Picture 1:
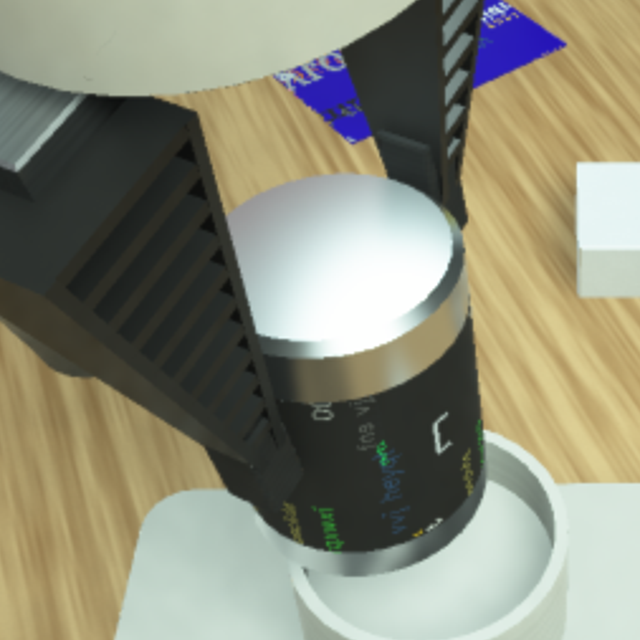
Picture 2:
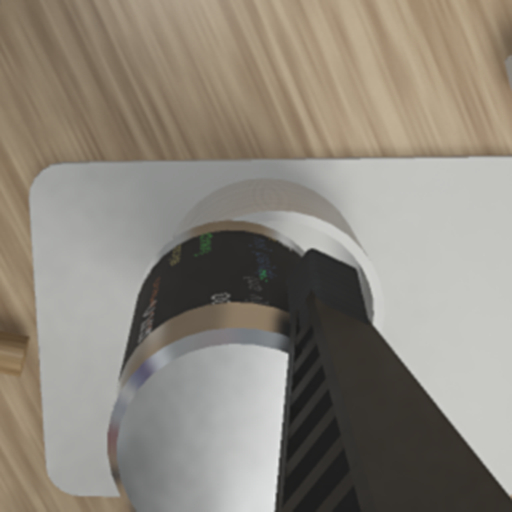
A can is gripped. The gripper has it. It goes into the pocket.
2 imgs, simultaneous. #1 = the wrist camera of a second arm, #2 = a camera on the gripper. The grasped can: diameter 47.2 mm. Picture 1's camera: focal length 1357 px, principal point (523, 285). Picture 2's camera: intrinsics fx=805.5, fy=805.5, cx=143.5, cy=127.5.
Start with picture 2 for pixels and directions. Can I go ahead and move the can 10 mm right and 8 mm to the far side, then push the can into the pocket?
Yes. It's already straight, so go ahead.
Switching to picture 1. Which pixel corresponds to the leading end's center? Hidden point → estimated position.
(370, 485)
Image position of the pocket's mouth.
(427, 529)
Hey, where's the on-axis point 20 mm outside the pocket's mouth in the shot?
(421, 466)
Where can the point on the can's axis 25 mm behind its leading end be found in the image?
(354, 400)
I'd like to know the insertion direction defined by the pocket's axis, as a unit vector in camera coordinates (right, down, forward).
[0.01, 0.72, 0.69]
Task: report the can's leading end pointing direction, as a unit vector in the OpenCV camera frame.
[0.05, 0.74, 0.67]
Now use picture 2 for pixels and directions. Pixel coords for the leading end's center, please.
(231, 307)
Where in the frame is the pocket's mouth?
(273, 314)
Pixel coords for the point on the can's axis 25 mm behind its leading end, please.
(234, 355)
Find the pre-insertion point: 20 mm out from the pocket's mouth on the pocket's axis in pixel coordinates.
(282, 353)
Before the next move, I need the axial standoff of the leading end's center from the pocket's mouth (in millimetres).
7
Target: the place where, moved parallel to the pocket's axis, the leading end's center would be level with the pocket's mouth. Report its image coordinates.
(230, 294)
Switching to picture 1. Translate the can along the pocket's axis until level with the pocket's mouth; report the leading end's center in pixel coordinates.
(373, 507)
